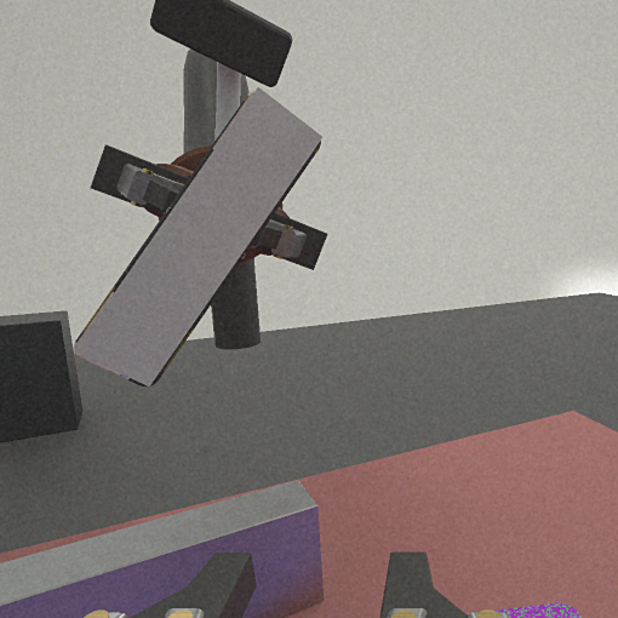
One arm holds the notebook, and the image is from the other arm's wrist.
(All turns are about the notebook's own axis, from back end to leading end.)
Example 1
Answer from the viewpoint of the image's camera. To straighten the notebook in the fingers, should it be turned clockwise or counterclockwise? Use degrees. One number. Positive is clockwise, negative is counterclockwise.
-13

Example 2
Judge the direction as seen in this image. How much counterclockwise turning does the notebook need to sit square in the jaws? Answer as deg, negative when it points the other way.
+13

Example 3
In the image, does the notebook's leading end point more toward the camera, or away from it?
toward

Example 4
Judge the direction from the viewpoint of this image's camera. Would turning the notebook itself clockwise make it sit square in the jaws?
no
